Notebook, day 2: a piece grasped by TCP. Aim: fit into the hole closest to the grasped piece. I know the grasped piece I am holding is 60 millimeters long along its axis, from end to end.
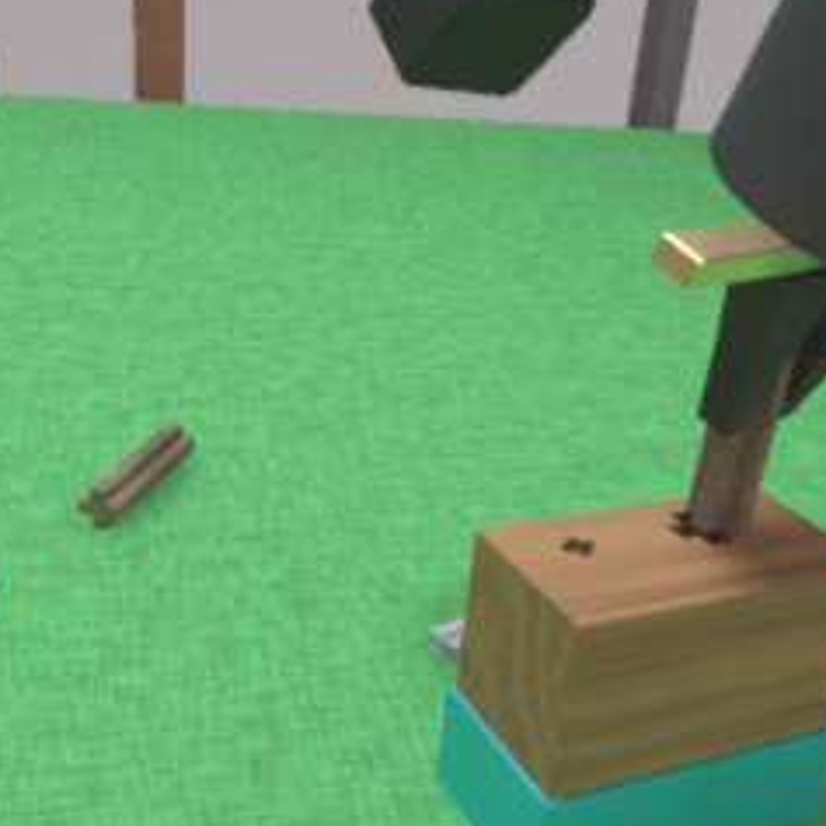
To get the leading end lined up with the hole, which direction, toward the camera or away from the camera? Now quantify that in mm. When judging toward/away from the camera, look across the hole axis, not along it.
4 mm toward

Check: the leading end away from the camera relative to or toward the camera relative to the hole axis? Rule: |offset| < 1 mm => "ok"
Away

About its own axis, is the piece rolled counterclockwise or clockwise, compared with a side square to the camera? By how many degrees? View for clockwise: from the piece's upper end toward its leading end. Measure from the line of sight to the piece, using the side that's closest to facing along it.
28.2° clockwise

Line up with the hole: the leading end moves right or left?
Left

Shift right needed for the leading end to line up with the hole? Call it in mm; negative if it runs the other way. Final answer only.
-3

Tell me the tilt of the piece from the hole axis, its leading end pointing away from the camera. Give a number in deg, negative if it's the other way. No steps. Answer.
+1.5

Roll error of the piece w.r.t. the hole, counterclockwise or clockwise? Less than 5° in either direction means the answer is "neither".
Counterclockwise

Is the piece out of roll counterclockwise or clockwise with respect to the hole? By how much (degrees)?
17.3° counterclockwise
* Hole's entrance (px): (702, 526)
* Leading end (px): (716, 520)
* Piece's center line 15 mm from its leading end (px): (731, 461)
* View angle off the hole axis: 64.8°
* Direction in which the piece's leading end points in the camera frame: [-0.11, 0.88, 0.47]
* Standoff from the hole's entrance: 0 mm
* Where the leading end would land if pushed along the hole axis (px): (716, 522)
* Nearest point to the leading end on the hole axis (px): (703, 524)
